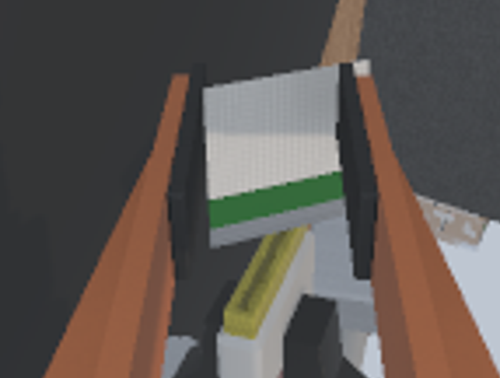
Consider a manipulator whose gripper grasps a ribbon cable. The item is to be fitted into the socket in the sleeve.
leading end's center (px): (287, 228)
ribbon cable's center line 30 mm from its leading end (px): (288, 77)
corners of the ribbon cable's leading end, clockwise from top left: (212, 244), (356, 209), (358, 212), (214, 247)
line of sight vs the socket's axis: 51°
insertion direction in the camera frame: [0.01, 0.88, 0.48]
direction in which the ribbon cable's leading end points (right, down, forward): [0.00, 0.88, 0.47]

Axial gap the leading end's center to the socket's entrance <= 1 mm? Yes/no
no
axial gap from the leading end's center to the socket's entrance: 8 mm
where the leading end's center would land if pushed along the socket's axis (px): (288, 261)

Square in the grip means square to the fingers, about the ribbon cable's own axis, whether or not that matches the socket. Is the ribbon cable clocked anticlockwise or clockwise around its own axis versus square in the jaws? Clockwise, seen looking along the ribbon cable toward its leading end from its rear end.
anticlockwise

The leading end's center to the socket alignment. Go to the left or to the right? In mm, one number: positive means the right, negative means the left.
-4

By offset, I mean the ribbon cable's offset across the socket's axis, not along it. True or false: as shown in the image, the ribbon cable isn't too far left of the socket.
True

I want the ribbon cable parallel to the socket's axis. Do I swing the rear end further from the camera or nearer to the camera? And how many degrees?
nearer, 1°

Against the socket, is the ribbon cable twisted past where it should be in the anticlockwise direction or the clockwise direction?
clockwise
